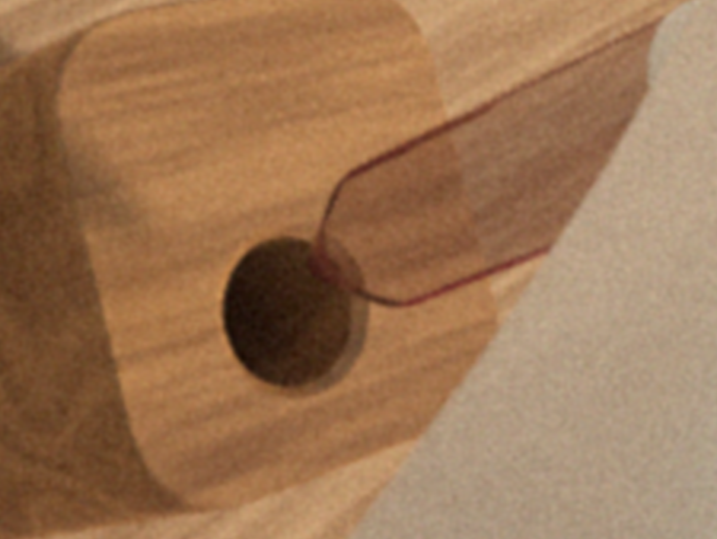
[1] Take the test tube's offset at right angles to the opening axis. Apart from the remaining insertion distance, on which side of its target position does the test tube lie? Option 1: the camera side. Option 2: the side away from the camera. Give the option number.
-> 1
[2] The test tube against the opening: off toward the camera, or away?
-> toward the camera
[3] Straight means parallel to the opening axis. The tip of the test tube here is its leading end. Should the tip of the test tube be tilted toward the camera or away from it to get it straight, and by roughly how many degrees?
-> Toward the camera, 3°
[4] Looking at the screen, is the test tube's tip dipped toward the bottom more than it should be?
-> Yes
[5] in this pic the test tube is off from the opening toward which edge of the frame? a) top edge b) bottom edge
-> a
